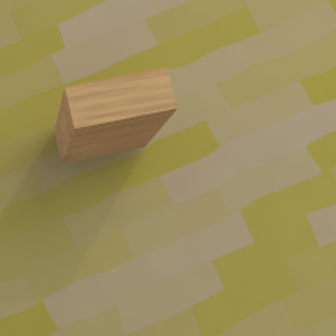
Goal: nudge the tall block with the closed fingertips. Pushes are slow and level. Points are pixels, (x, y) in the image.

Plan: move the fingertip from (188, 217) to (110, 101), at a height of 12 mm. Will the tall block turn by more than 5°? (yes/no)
yes
